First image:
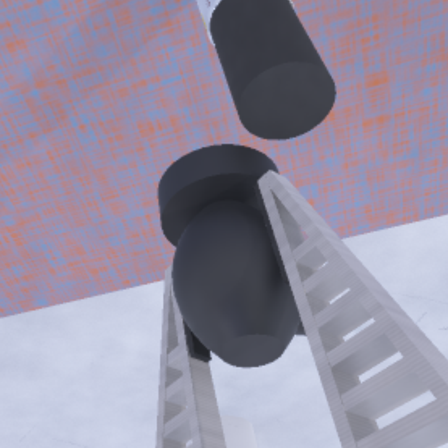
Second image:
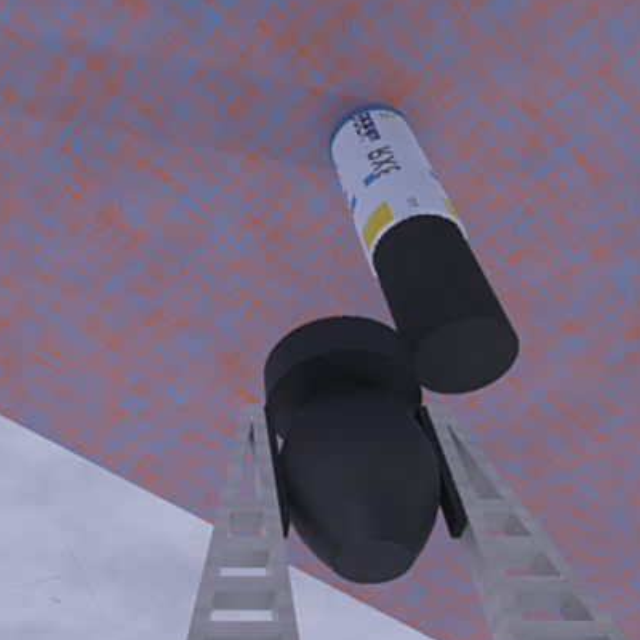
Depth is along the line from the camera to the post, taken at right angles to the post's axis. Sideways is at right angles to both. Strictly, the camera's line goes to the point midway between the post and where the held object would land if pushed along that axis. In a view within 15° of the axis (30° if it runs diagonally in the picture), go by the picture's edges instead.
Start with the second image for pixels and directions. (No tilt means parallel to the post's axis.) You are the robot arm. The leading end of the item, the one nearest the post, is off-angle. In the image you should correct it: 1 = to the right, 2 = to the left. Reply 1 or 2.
2
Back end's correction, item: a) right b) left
a
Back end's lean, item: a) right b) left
b
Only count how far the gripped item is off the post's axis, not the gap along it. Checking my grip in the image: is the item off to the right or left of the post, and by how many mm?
Left, 22 mm
